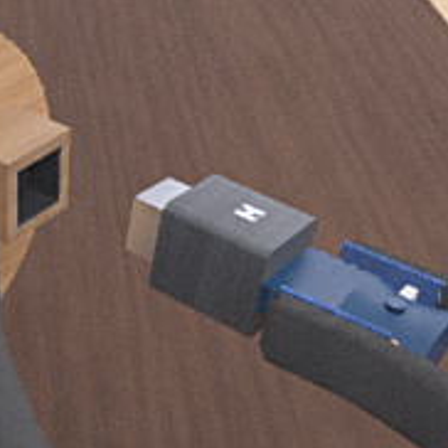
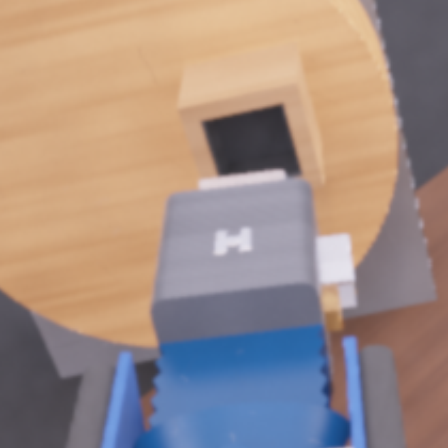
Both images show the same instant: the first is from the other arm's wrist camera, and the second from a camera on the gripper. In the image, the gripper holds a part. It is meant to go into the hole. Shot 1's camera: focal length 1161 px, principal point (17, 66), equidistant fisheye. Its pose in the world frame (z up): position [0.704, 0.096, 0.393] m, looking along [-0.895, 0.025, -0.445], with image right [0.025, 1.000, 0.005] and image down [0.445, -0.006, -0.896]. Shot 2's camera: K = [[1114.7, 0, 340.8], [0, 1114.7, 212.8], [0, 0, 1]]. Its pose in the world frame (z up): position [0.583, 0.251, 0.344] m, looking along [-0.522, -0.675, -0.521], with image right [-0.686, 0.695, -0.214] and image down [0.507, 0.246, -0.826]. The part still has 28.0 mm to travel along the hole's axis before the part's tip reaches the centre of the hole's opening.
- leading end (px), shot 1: (146, 212)
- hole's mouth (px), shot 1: (39, 186)
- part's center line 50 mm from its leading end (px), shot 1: (358, 313)
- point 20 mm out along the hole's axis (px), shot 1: (111, 220)
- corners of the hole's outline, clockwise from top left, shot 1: (19, 172), (59, 149), (57, 200), (18, 225)
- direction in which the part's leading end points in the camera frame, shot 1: [-0.75, -0.33, 0.57]
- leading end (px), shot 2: (248, 208)
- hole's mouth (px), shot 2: (252, 148)
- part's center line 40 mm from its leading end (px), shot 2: (243, 391)
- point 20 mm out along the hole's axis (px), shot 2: (249, 208)
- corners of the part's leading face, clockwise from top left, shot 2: (202, 179), (281, 170), (292, 235), (216, 244)
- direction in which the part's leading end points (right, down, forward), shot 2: [-0.06, -0.55, 0.83]
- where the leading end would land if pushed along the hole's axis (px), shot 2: (252, 123)
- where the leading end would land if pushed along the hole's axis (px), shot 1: (43, 166)
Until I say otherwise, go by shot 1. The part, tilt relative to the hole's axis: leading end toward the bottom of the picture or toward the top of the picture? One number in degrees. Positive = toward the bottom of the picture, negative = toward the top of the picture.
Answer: -2
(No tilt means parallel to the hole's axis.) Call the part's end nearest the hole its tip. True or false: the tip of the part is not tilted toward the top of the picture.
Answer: False
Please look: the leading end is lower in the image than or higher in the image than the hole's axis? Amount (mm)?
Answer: higher, 4.5 mm
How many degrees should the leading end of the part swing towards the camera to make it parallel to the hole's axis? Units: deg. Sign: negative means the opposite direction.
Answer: -1
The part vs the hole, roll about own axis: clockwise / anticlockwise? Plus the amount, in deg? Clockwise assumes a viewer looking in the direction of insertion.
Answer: clockwise, 6°
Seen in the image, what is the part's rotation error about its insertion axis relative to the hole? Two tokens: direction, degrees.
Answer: clockwise 6
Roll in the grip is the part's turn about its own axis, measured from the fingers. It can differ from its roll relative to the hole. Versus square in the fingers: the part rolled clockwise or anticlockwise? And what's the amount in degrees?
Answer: anticlockwise, 3°
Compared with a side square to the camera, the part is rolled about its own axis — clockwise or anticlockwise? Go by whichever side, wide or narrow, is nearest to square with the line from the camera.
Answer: anticlockwise
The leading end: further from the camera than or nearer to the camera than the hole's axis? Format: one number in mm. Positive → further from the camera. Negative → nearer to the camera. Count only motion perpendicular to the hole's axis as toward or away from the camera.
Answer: -2.1
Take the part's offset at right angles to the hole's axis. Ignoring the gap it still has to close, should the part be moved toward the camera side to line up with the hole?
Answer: No
